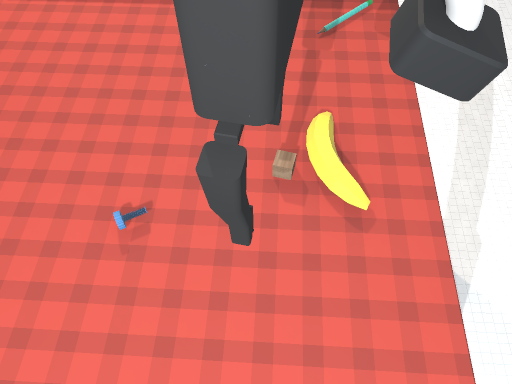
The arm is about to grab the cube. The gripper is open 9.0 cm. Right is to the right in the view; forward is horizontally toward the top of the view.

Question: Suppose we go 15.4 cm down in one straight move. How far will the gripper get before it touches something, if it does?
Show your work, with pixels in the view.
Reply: Path of the gripper's tip: [258, 172] to [259, 260]
Height above the table: 14.7 cm to -0.7 cm
After 14.8 cm, a finger hits the table at [255, 304].
Answer: About 14.8 cm
